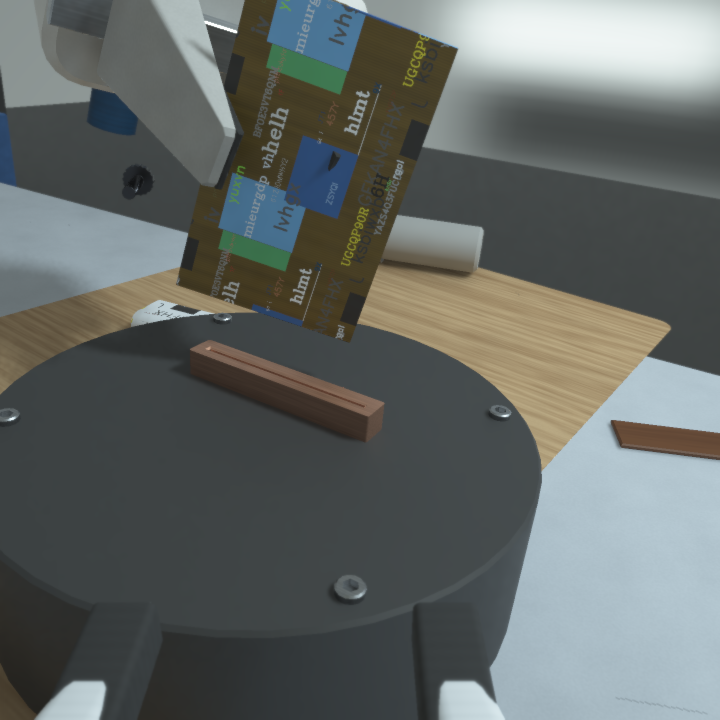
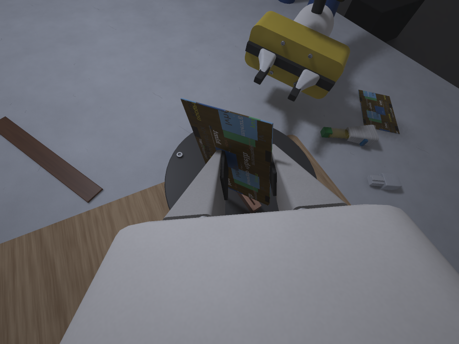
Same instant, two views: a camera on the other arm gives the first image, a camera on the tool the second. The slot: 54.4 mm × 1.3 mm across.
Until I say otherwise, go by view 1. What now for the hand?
Swing the grasped plastic card's back end 14.2° to the left, pivoting on its tip. Roll it 27.3° clockwise, as seen from its back end. Move the grasped plastic card 5.8 mm to the right and 16.2 mm nearer to the camera. Then slide it straight in.
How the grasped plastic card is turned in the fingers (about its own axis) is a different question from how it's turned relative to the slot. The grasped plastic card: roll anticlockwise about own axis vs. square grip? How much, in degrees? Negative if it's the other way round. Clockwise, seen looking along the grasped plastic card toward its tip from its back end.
-31.9
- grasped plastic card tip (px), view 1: [264, 313]
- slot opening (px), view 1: [282, 374]
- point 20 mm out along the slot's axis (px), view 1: [284, 310]
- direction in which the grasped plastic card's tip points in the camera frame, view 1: [-0.33, 0.85, 0.41]
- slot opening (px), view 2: [237, 180]
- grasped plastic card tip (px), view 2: [239, 192]
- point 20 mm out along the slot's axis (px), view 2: [240, 169]
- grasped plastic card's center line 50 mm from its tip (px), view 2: [231, 154]
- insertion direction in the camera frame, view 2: [-0.09, 0.50, 0.86]
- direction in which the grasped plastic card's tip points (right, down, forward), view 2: [0.13, 0.58, 0.80]
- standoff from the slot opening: 11.8 mm
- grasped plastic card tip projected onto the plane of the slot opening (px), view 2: [237, 197]
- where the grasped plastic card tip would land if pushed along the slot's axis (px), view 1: [263, 349]
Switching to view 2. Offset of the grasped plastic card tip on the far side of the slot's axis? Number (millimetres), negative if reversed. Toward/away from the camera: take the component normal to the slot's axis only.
-16.6
